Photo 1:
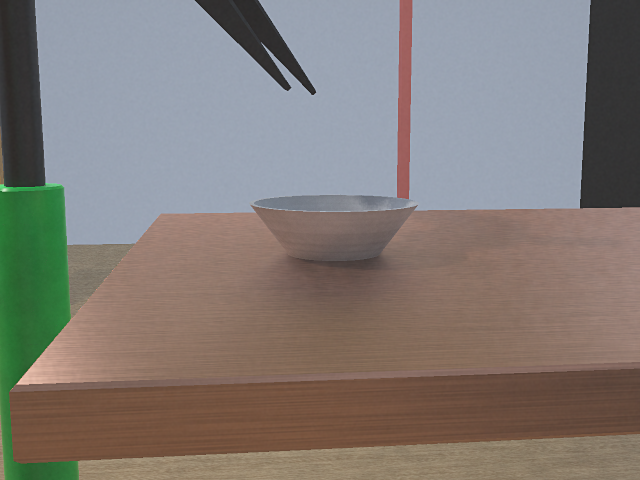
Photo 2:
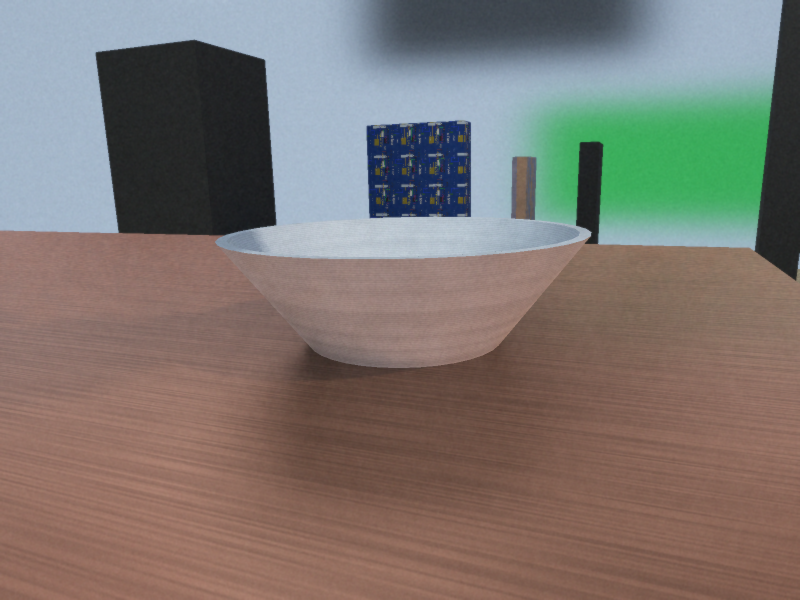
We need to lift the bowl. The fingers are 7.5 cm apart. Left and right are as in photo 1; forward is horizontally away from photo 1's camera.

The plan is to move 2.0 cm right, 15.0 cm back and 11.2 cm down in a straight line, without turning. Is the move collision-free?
No.
